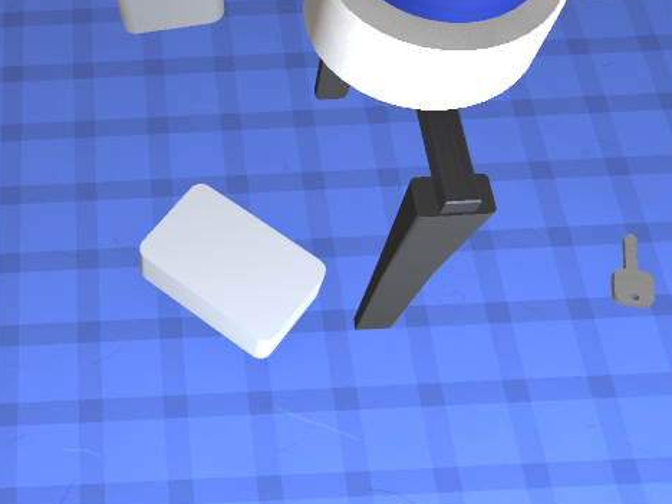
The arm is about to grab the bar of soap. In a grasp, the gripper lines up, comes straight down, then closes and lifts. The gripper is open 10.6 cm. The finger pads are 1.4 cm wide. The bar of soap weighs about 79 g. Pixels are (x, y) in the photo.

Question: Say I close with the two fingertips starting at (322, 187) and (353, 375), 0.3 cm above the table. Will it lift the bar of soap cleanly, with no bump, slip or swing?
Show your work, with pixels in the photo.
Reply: Way in: clear.
Between the pads: nothing. They close 0.3 cm to the side of it.
Answer: No
